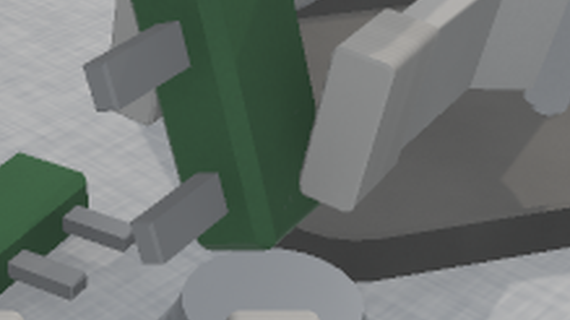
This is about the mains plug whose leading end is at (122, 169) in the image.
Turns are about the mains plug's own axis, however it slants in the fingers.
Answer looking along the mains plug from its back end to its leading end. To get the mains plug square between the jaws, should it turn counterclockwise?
yes

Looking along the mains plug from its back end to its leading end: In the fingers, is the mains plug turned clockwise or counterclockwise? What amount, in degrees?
clockwise, 28°

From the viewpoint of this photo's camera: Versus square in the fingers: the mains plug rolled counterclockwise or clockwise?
counterclockwise

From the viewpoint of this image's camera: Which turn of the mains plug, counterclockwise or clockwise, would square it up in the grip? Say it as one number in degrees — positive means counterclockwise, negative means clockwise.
-28
